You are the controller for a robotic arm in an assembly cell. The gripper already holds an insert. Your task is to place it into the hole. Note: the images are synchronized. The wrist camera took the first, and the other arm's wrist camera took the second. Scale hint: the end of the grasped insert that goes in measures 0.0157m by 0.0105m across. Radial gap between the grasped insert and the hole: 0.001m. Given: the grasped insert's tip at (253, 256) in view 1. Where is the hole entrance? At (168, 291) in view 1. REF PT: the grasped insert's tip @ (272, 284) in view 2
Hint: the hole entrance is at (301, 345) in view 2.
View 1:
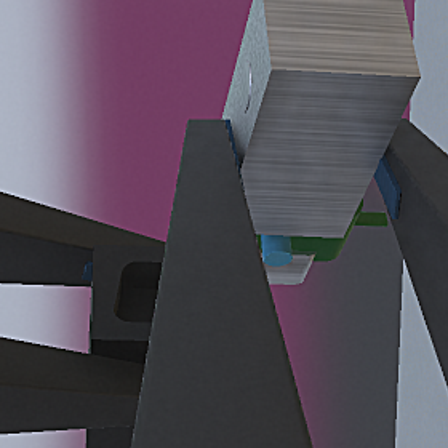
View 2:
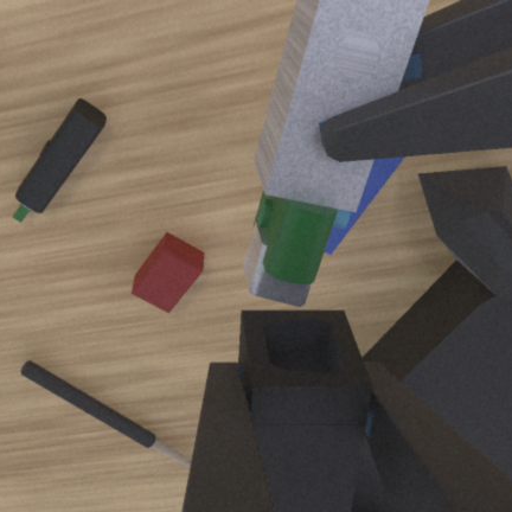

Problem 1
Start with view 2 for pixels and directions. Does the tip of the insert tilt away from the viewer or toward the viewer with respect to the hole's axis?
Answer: Toward

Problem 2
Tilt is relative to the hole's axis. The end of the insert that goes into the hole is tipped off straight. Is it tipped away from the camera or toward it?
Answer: toward

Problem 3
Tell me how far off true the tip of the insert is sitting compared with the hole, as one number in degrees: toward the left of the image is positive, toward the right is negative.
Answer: 11°

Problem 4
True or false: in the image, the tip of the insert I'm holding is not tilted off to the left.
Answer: False

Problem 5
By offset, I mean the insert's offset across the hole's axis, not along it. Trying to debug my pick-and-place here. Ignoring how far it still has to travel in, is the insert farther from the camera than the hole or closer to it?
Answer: Farther
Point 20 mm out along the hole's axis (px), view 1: (178, 206)
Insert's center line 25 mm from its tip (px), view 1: (284, 170)
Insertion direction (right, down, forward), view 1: [-0.06, 0.77, 0.63]
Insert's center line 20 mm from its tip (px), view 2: (302, 184)
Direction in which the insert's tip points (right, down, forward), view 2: [-0.20, 0.85, 0.49]
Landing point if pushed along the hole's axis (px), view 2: (270, 306)
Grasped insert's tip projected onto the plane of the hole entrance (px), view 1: (249, 274)
